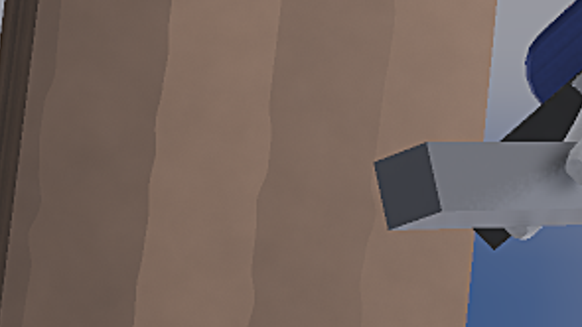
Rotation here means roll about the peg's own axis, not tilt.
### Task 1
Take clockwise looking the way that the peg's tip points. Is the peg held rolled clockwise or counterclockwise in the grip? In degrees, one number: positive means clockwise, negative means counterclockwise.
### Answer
-17
